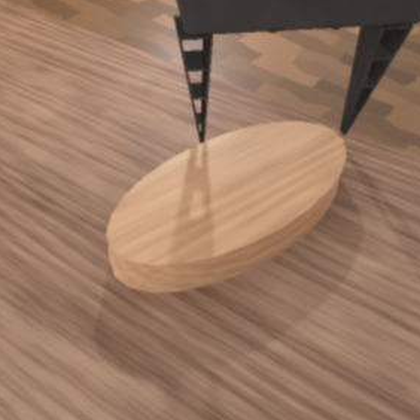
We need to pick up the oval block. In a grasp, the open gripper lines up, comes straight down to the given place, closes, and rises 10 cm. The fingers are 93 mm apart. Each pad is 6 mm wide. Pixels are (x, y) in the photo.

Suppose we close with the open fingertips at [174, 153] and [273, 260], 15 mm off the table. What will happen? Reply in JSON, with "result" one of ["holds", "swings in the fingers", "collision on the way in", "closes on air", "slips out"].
{"result": "holds"}
